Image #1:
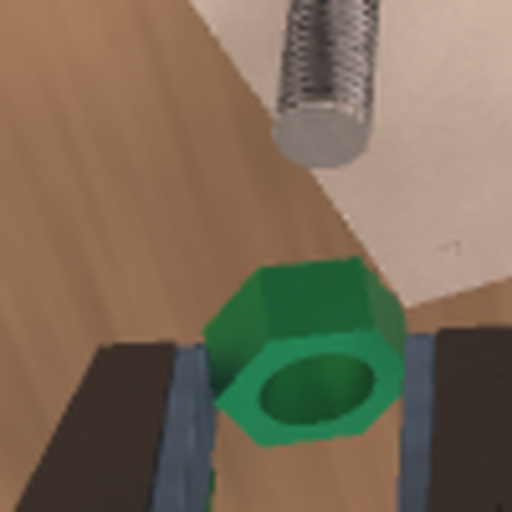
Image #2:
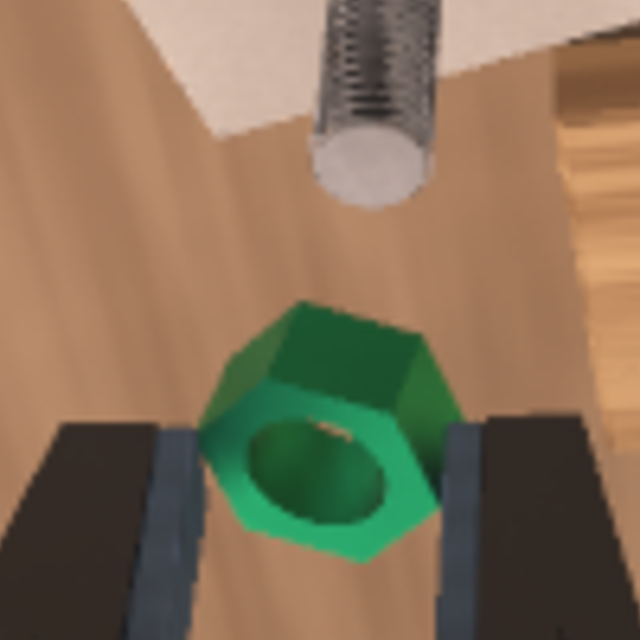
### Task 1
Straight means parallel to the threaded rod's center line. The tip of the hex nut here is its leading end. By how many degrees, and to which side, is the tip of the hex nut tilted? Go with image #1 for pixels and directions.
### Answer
13° to the left
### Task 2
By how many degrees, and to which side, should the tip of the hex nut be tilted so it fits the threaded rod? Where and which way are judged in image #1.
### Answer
13° to the right
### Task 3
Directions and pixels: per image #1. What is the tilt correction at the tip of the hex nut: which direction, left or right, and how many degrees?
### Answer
Right, 13°
